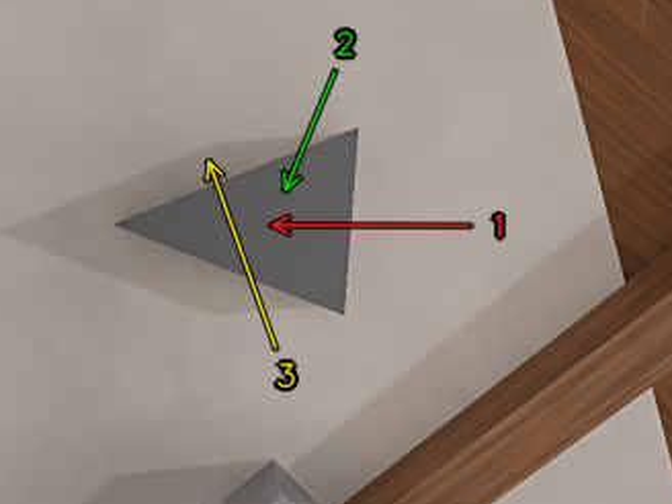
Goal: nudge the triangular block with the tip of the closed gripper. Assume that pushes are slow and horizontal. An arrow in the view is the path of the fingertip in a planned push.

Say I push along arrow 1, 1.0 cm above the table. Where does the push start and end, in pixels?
From [470, 225] to [272, 225]

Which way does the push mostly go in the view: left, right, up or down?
left

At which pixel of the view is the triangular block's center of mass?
[268, 223]

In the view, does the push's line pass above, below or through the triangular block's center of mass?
Through it

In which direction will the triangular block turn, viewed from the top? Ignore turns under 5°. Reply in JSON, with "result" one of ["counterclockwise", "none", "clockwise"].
{"result": "none"}
